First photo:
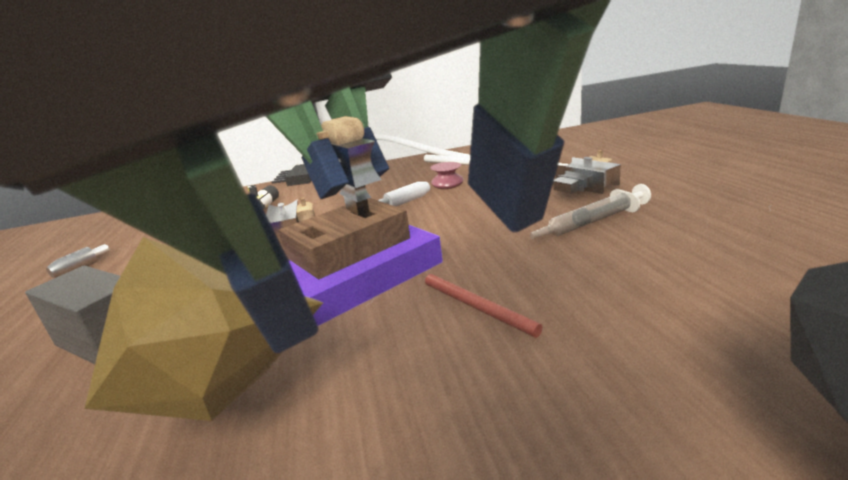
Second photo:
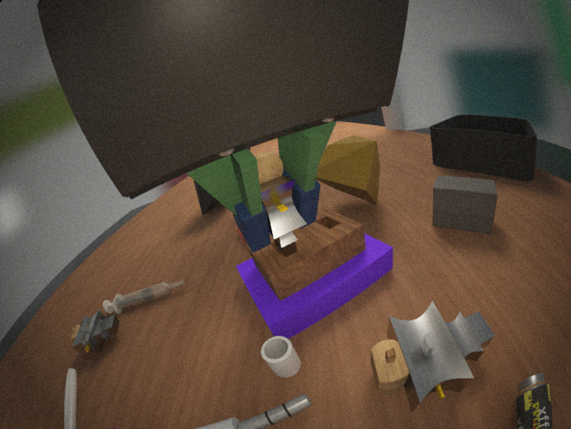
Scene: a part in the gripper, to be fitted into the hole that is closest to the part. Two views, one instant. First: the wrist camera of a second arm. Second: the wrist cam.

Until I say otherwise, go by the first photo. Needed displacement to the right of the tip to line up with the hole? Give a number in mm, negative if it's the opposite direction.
3

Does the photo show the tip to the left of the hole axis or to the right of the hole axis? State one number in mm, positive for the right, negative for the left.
-3

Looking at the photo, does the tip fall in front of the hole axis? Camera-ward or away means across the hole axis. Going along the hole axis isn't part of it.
no

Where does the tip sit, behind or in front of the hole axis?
behind

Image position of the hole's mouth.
x=363, y=212

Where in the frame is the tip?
x=357, y=210

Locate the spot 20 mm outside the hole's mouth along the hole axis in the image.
x=357, y=176

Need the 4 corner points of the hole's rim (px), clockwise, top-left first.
x=350, y=212, x=362, y=207, x=377, y=213, x=365, y=217

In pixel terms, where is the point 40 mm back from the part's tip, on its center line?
x=343, y=137

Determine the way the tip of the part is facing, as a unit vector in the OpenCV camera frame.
[0.12, 0.90, 0.41]

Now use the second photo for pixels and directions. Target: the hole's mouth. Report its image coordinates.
x=281, y=245

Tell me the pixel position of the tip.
x=286, y=248

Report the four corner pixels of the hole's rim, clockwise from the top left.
x=270, y=243, x=282, y=237, x=293, y=247, x=281, y=254

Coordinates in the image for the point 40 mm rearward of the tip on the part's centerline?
x=262, y=175

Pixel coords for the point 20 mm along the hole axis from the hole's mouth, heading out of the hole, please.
x=270, y=212

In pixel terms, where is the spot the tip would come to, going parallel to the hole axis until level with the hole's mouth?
x=286, y=249

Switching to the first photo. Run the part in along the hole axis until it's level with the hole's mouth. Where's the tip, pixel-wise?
x=357, y=210

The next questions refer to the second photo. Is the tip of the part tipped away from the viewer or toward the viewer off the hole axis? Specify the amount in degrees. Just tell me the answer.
away, 0.2°
